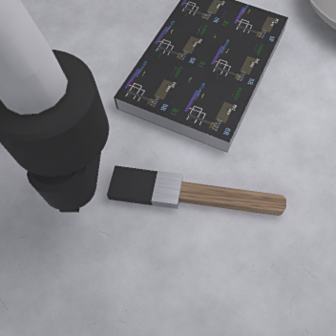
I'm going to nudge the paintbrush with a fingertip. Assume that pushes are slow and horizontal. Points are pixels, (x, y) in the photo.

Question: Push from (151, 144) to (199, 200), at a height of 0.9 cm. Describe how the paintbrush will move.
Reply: It slides along with almost no turn.
